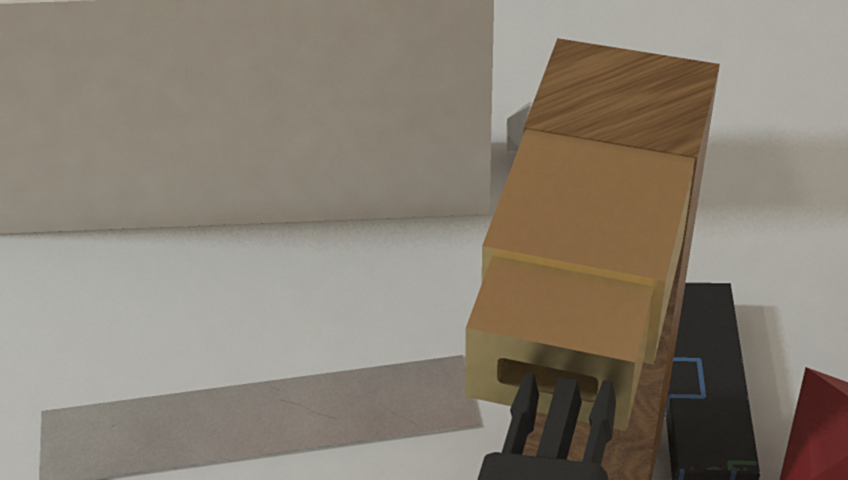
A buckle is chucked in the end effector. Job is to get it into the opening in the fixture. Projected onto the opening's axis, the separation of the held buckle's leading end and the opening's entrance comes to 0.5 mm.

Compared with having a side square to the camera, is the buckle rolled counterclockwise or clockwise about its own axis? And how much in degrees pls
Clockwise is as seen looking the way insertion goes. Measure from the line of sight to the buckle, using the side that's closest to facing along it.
17° counterclockwise
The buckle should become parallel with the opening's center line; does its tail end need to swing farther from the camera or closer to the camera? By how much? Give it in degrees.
4° closer
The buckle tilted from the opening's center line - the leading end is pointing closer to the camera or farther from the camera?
Closer
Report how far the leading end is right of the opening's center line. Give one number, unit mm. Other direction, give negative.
4.5
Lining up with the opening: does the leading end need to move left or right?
Left
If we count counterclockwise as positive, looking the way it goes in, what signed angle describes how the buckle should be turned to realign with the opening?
-10°
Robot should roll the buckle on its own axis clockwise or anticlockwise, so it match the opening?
clockwise
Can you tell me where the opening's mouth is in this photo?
x=547, y=380
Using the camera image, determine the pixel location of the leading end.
x=570, y=388
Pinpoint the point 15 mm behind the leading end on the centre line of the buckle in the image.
x=552, y=454
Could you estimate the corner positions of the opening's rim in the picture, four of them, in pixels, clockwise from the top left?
x=497, y=356, x=599, y=377, x=596, y=403, x=496, y=382
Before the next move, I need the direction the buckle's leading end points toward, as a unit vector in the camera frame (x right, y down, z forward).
[0.28, -0.72, 0.64]
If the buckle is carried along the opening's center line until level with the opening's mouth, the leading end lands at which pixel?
x=571, y=386
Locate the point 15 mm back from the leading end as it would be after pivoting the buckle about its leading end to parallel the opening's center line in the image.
x=552, y=450
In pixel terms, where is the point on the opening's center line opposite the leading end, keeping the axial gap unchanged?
x=546, y=381
